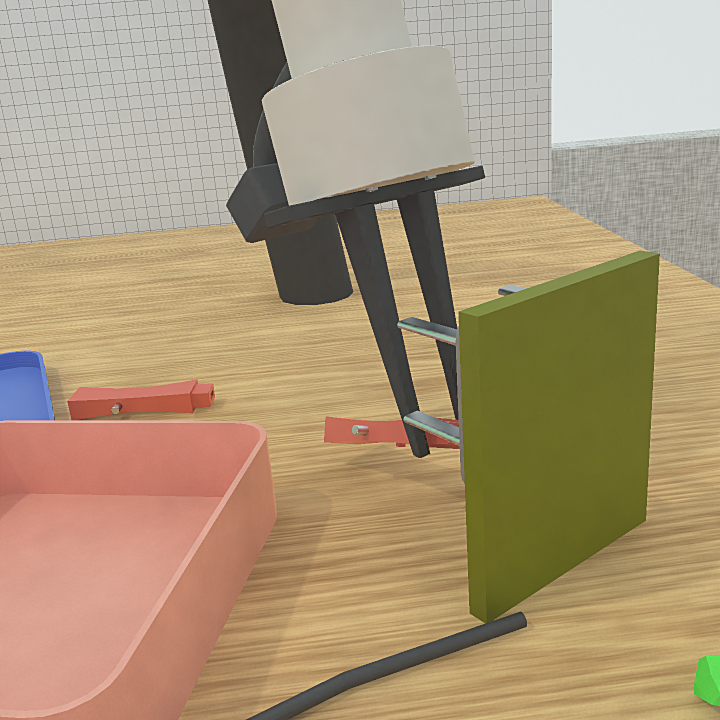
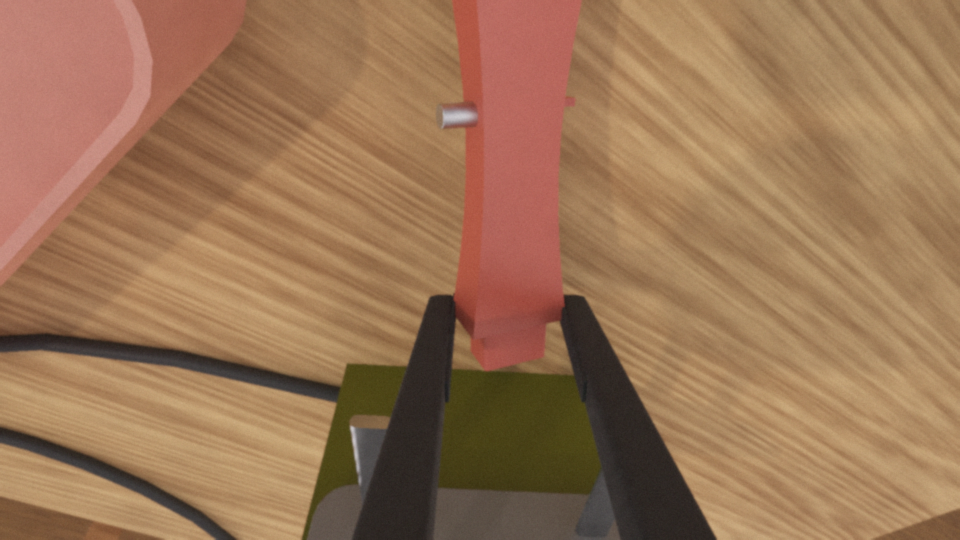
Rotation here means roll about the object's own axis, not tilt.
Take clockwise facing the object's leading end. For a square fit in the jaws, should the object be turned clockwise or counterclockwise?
counterclockwise

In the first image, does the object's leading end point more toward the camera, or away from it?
toward

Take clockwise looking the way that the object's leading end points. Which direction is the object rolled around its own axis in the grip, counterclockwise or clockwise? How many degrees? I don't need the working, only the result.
23 degrees counterclockwise

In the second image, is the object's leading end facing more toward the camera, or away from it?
away

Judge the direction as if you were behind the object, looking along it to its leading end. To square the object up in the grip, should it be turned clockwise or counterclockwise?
clockwise
